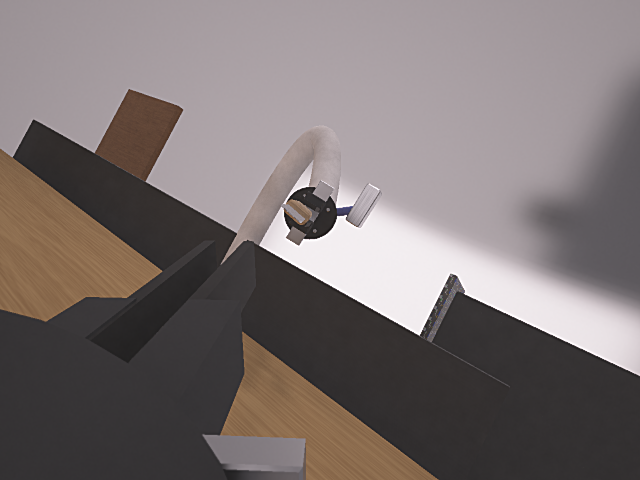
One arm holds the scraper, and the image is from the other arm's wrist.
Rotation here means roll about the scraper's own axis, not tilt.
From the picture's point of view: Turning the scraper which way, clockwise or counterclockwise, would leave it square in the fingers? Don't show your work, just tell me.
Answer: counterclockwise

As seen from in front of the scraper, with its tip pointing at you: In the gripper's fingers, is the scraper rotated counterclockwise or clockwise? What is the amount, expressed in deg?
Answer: clockwise, 10°

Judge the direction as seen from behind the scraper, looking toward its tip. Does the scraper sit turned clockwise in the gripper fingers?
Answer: no

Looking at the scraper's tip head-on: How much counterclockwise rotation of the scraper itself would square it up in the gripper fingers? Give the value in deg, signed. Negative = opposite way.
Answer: 10
